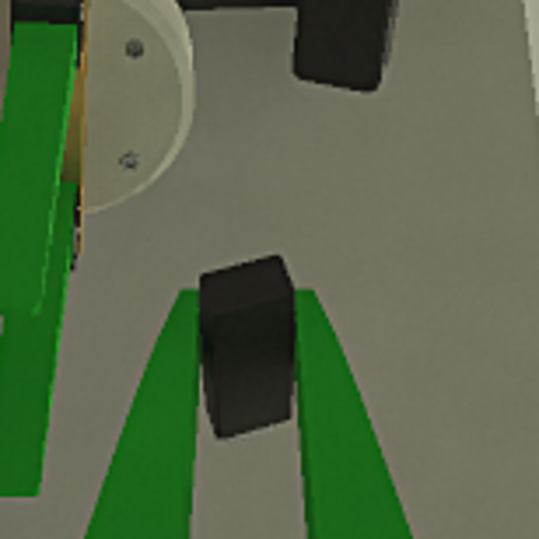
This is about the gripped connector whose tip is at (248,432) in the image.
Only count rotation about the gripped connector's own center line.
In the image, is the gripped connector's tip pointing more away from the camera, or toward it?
Away
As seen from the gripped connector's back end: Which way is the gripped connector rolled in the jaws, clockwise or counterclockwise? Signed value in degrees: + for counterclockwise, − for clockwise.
+17
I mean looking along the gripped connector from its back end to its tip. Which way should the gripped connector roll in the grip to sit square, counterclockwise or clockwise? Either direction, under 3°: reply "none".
Clockwise
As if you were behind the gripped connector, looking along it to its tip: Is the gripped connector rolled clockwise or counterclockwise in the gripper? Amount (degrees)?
Counterclockwise, 17°
